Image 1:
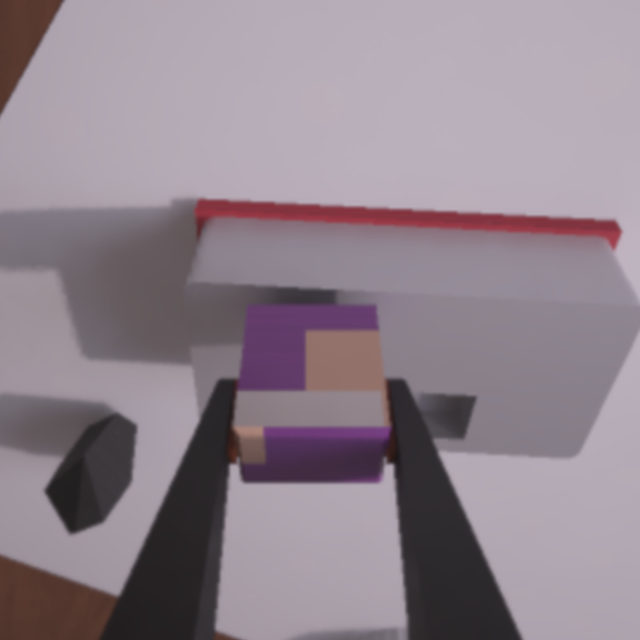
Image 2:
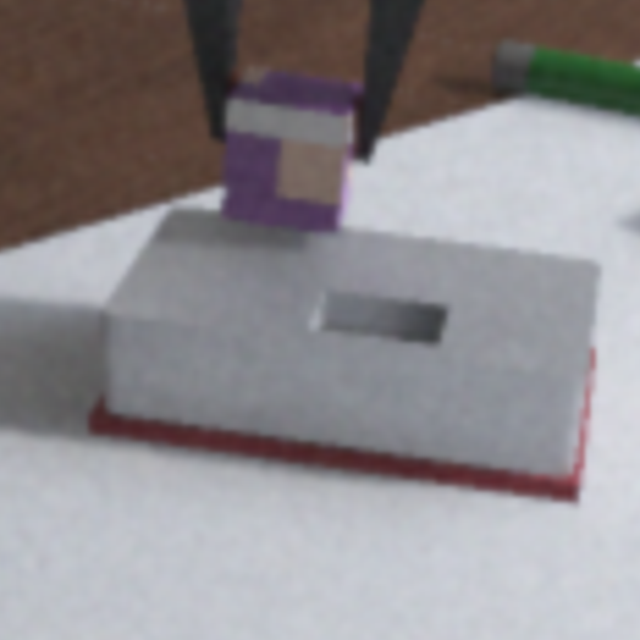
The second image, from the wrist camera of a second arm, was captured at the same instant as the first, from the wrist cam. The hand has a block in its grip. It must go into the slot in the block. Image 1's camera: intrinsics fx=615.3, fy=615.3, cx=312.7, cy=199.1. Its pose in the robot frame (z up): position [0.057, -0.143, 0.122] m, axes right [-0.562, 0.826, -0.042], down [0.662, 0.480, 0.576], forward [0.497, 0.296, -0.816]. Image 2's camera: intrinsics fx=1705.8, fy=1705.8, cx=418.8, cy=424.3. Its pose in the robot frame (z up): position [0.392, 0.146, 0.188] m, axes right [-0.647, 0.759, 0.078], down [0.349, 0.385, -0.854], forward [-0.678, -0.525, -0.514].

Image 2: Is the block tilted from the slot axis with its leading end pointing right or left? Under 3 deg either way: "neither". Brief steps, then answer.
Leading end at (286, 212)
20 mm back along its center line: (293, 128)
If it were straight, that would be at (289, 126)
The difference has a component of 3.6 px right
At about 4.68 px/mm, that's 3.6 / 4.68 = 0.8 mm
Its tail end leans asin(0.8 / 20) = 2° that way, so its leading end points left
=> neither

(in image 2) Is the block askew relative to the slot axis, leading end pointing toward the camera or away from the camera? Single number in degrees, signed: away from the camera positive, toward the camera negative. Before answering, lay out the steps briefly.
If it were straight, the block would be seen about 66° from end-on
It's seen about 64° from end-on
Its tail end leans 66 - 64 = 2° toward the camera, so its leading end points away from the camera
=> 2

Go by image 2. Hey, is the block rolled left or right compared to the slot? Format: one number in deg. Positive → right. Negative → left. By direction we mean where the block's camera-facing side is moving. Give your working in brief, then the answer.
Across its leading end, its midline runs from (233, 204) to (339, 220)
Matched to the slot, that would run from (233, 203) to (339, 221)
So it's rolled about 2° right
=> 2

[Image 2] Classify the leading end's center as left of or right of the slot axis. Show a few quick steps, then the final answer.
Leading end at (286, 212), slot at (380, 316)
Gap along the axis ≈ 4.9 mm
Pushed straight in, it lands at (285, 232)
Its miss has a component of 99.4 px left
Scale that way ≈ 4.7 px/mm
Offset = 99.4 / 4.7 = 21.1 mm
=> Left

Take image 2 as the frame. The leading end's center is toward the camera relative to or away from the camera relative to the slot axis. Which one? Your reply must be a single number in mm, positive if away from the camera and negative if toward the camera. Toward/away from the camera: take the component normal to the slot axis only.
37.7
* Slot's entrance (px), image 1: (417, 415)
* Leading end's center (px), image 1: (311, 329)
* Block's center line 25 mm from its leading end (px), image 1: (311, 438)
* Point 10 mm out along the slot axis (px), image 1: (421, 452)
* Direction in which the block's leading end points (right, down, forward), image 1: [0.00, -0.60, 0.80]
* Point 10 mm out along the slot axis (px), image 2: (383, 272)
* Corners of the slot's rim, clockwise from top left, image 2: (324, 289), (450, 306), (438, 345), (308, 327)
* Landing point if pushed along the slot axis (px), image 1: (312, 312)
